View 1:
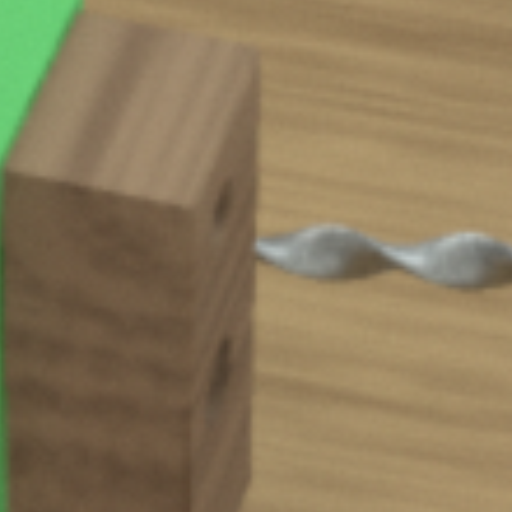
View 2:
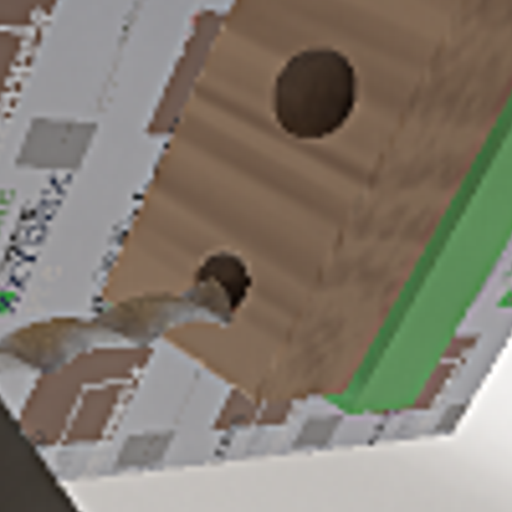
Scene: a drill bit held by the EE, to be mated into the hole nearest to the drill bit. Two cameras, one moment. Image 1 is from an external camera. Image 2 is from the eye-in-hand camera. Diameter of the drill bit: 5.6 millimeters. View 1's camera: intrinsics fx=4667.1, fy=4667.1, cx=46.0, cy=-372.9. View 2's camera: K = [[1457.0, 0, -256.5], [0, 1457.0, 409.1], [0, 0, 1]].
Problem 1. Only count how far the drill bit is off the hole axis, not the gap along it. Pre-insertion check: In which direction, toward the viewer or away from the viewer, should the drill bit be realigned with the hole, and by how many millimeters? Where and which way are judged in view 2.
Away from the viewer, 3.3 mm
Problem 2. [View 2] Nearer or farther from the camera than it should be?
nearer
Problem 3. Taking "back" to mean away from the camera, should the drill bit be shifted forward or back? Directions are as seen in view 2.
back
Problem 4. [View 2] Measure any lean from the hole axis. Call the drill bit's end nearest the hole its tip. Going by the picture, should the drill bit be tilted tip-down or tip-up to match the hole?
tip-down
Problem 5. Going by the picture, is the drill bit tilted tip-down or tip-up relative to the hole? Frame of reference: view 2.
tip-up
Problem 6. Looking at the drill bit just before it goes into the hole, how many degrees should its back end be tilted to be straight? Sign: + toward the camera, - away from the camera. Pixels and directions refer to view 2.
+6°
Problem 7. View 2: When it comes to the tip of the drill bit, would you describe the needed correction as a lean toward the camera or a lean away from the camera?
Away
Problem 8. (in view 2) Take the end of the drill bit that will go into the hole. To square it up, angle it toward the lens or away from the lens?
Away from the lens
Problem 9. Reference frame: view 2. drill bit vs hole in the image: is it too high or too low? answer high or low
low
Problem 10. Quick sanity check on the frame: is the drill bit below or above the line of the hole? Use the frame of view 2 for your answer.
Below
